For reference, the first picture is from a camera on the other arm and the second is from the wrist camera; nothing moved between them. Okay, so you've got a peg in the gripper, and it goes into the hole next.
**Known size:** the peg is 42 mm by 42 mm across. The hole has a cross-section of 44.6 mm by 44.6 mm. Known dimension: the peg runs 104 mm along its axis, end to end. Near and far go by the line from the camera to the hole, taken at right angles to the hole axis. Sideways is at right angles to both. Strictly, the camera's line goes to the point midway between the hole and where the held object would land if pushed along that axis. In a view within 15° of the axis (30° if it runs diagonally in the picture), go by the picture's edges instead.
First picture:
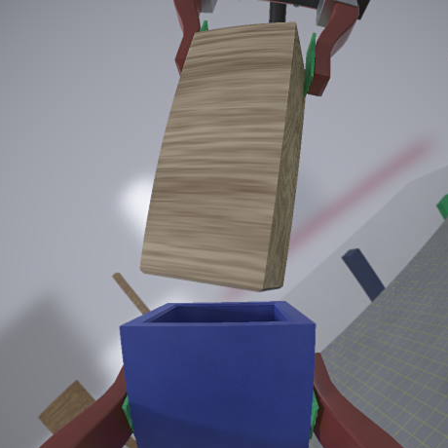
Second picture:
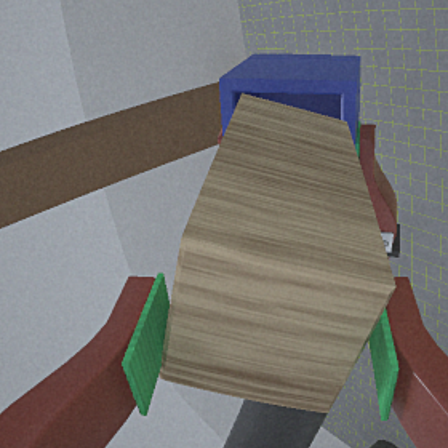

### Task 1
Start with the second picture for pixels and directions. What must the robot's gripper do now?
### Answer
Swing the peg's rear end 8.2 degrees left and 4.2 degrees away from the camera, pivoting on its leading end. Roll it 16.4 degrees counterclockwise, as seen from its rear end. Then slide it straight in.

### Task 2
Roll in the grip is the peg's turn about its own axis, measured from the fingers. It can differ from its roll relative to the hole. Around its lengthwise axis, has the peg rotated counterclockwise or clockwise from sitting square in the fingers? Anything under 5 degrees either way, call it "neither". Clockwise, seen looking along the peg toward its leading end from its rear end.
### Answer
clockwise
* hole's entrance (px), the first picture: (221, 310)
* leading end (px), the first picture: (218, 281)
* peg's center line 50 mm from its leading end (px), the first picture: (238, 154)
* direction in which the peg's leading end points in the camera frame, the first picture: [-0.14, 0.99, 0.08]
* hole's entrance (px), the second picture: (287, 144)
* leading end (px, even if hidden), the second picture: (280, 154)
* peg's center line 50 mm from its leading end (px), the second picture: (275, 216)
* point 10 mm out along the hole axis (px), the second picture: (282, 153)
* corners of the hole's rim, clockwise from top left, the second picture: (233, 92), (341, 95), (338, 195), (239, 188)
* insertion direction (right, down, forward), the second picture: [0.18, -0.42, 0.89]
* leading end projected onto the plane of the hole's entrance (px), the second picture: (285, 145)
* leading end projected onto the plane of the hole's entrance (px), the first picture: (219, 311)
